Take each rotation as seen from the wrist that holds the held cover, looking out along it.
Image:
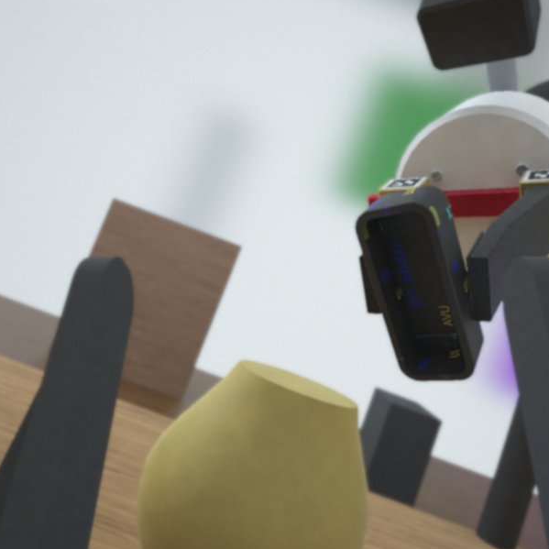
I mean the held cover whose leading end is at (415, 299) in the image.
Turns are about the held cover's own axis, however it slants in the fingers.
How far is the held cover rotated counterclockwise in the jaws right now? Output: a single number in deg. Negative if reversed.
-9
